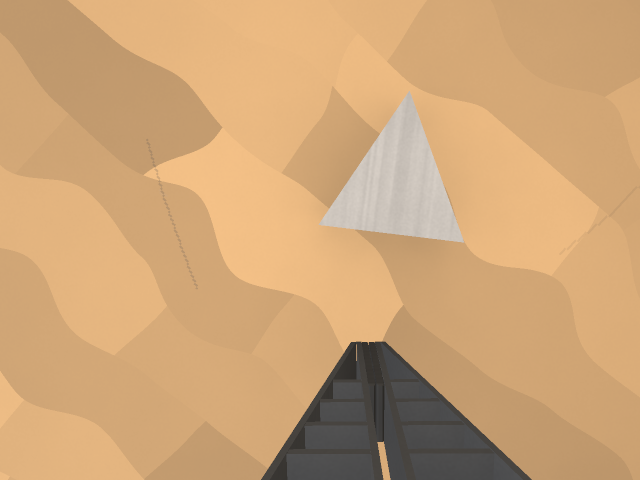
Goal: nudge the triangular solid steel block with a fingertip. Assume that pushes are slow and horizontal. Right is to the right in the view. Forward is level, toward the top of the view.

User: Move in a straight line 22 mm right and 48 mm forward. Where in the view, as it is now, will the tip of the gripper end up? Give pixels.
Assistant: (443, 204)

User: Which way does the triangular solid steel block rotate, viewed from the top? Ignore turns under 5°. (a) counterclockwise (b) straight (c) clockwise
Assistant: a
